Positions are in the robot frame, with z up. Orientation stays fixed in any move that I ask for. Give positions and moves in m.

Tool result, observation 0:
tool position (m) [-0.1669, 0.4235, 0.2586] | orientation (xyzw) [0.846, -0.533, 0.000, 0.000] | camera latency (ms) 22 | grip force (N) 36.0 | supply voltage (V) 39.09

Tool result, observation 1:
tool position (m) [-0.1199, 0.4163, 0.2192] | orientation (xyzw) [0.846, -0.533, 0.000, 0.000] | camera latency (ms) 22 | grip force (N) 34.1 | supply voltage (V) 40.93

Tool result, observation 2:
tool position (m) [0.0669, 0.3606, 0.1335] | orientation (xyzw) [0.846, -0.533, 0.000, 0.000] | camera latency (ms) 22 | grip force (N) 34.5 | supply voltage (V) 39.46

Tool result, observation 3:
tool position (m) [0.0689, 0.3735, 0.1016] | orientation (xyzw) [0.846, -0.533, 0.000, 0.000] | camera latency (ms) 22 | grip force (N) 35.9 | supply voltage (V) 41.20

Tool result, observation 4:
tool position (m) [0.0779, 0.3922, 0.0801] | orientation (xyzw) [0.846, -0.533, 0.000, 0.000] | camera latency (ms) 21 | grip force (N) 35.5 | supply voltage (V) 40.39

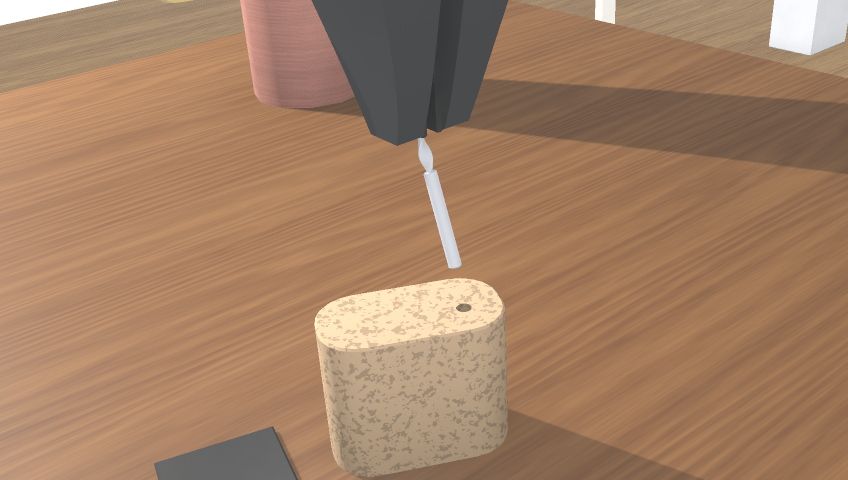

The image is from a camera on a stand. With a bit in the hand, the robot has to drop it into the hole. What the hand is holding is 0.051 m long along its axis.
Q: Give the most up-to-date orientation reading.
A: [0.846, -0.533, 0.000, 0.000]

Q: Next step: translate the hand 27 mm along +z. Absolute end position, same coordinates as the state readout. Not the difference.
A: [0.0779, 0.3922, 0.1071]

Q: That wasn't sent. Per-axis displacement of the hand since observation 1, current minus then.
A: [0.1978, -0.0241, -0.1391]

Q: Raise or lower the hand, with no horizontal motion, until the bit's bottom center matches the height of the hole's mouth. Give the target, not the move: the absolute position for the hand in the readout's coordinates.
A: [0.0779, 0.3922, 0.0678]
